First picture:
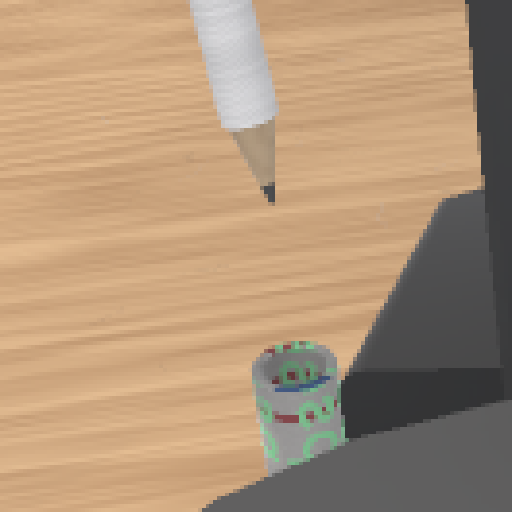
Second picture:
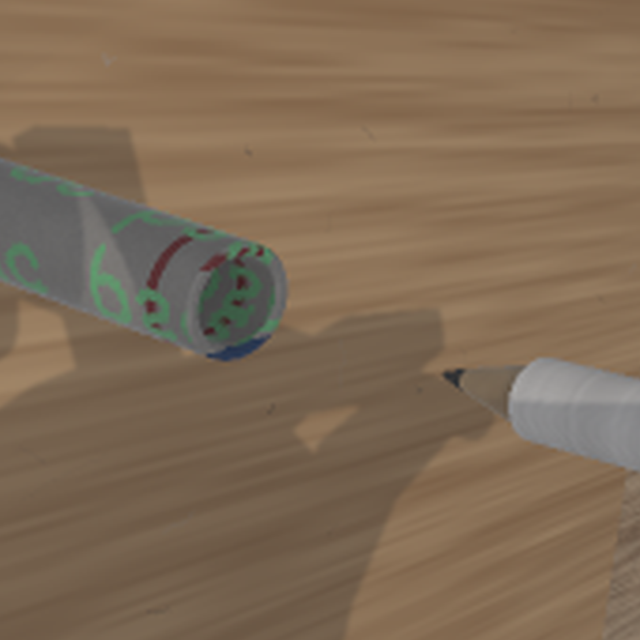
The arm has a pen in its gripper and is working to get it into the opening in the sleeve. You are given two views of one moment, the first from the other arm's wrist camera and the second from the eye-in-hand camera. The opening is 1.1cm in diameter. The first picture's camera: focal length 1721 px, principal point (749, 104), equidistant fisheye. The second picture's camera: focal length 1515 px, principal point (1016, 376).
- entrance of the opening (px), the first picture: (294, 364)
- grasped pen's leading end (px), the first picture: (273, 203)
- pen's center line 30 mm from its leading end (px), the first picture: (225, 21)
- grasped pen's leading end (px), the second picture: (446, 374)
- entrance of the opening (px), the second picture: (241, 302)
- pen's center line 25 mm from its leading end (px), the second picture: (616, 419)
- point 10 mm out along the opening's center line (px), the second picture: (307, 325)
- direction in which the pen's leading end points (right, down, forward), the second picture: [-0.88, -0.18, 0.45]
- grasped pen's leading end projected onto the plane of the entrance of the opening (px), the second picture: (240, 302)
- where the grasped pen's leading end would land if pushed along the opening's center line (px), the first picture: (293, 364)
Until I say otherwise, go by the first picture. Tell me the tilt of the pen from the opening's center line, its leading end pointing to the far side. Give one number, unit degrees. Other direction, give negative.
-6.6
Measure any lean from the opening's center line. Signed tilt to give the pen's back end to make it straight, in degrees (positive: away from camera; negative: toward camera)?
-6.6°
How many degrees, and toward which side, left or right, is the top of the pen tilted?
8.0 degrees, left
